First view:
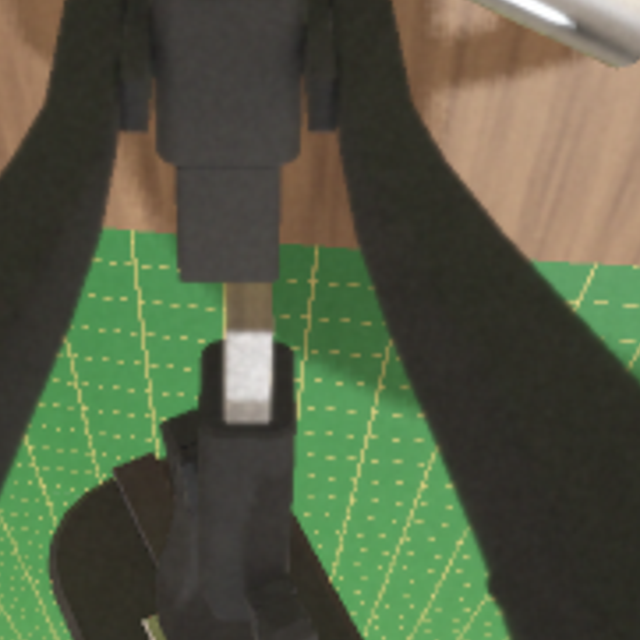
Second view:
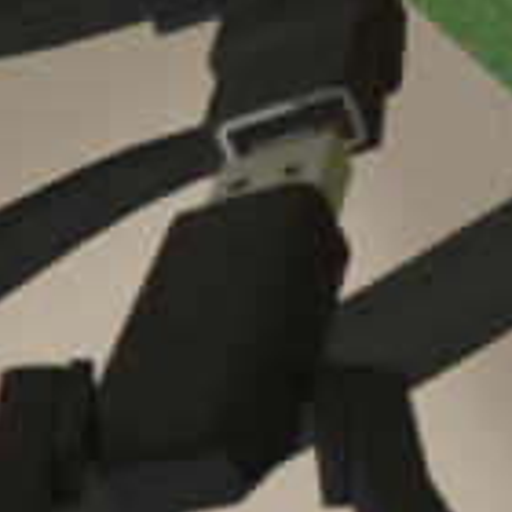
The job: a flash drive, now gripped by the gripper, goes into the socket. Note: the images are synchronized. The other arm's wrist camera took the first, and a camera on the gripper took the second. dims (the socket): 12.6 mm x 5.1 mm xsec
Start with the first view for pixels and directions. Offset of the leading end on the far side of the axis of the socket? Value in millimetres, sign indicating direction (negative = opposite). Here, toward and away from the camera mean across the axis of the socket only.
2
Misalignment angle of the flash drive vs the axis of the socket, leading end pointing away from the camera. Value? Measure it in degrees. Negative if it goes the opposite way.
6.3
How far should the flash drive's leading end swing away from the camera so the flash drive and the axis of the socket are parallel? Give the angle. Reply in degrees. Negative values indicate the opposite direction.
-6.3
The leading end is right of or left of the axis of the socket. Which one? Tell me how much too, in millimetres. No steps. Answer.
right, 2 mm
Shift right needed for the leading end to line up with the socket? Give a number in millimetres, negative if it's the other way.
-2
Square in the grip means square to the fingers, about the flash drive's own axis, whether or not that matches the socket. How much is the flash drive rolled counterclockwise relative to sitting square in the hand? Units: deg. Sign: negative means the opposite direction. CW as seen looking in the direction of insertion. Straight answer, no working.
25.8
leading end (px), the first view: [249, 292]
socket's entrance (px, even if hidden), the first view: [228, 220]
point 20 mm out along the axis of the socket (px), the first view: [228, 367]
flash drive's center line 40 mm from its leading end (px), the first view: [243, 565]
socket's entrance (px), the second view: [291, 134]
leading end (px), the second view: [287, 165]
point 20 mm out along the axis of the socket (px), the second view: [270, 239]
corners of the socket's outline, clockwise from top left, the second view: [224, 131], [340, 93], [359, 136], [244, 173]
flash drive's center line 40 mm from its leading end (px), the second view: [181, 449]
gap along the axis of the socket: 11 mm
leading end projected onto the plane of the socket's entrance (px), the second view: [298, 111]
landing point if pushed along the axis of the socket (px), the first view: [250, 208]
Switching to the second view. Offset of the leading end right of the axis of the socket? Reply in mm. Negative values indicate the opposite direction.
0
